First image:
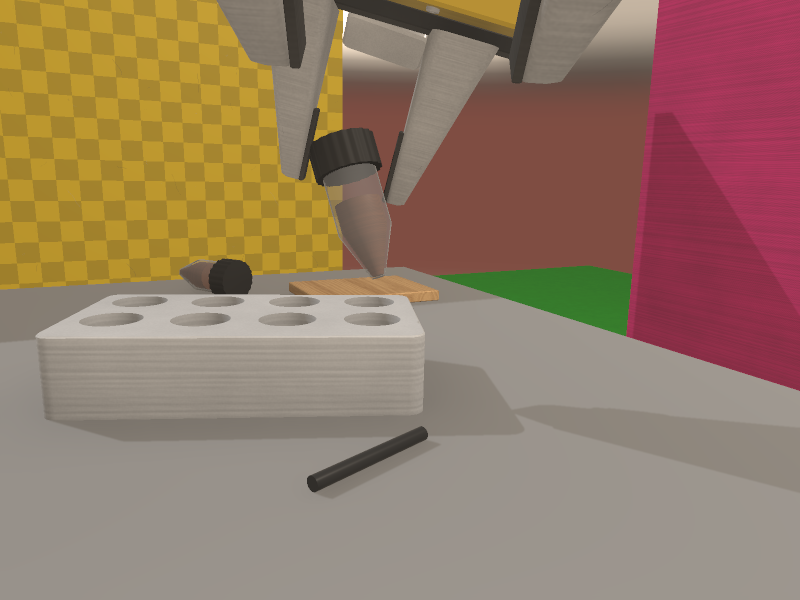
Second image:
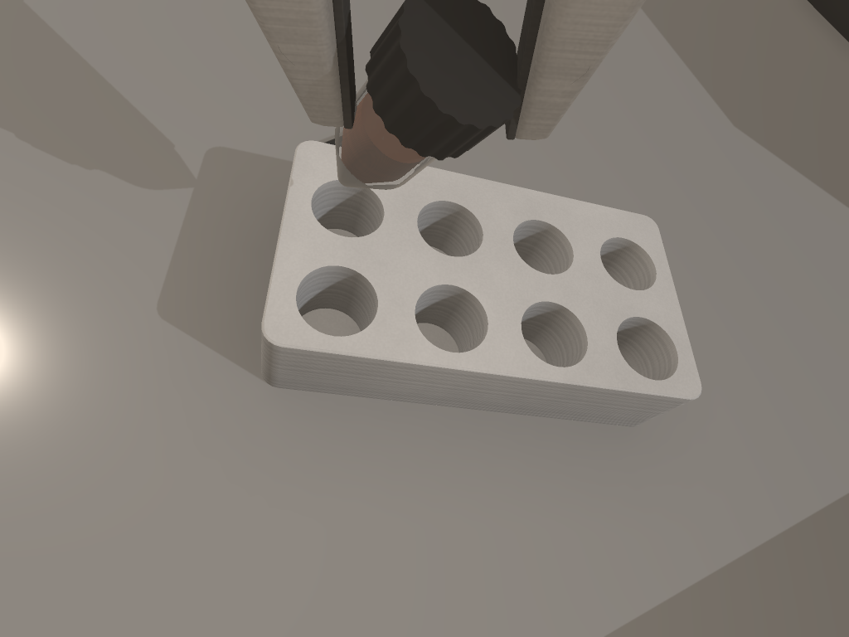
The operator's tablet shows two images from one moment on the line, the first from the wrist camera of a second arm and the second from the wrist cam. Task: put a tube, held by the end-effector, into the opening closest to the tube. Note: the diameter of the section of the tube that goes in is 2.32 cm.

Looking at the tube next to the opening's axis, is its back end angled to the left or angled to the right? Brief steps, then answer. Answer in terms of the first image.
Lower end at (378, 277)
50 mm back along its center line: (346, 164)
If it were straight, that would be at (380, 155)
The difference has a component of 33.9 px to the left
At about 2.41 px/mm, that's 33.9 / 2.41 = 14.1 mm
Its back end leans asin(14.1 / 50) = 16° that way, so its lower end points to the right
Answer: Left
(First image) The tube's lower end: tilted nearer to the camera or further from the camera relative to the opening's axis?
Nearer
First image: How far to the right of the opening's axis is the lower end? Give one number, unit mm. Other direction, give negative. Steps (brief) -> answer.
Lower end at (378, 277), opening at (372, 319)
Gap along the axis ≈ 17.1 mm
Pushed straight in, it lands at (378, 316)
Its miss has a component of 5.9 px to the right
Scale that way ≈ 2.36 px/mm
Offset = 5.9 / 2.36 = 2.5 mm
Answer: 2.5
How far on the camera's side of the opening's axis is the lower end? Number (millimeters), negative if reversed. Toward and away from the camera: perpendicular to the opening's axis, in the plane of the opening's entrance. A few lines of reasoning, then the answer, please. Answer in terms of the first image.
The first image: lower end at (378, 277), opening at (372, 319)
The second image: lower end at (346, 177), opening at (348, 207)
Let g be the gap along the axis, d the offset away from the first image's camera, and s the offset to the right in the first image
s ≈ 2.5 mm
In the first image it looks 17.5 mm out along the axis: 0.97 g + 0.23 d = 17.5
In the second image it looks 8.3 mm out along the axis: 0.66 g - 0.75 d - 0.03 s = 8.3
Solving: g = 17.1 mm, d = 3.9 mm
Answer: -3.9
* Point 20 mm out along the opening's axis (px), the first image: (372, 271)
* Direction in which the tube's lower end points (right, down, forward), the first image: [0.27, 0.96, -0.06]
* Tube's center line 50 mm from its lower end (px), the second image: (437, 84)
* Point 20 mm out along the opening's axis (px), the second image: (358, 163)
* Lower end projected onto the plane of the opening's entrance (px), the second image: (339, 215)
